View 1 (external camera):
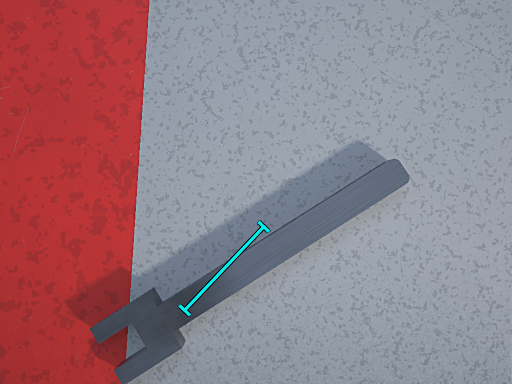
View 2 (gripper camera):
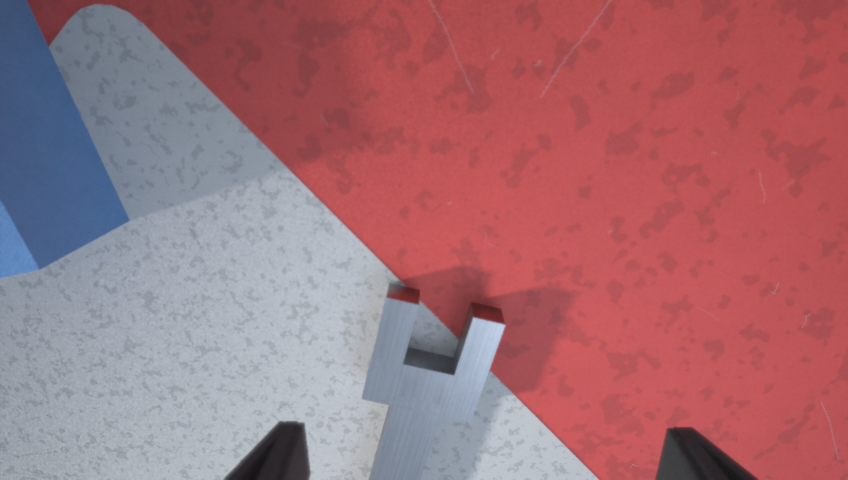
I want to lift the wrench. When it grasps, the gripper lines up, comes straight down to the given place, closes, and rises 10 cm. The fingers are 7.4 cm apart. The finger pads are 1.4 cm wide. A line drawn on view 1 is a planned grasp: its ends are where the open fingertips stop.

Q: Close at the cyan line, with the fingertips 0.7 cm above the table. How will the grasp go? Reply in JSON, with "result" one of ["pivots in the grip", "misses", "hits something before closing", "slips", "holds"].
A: {"result": "hits something before closing"}
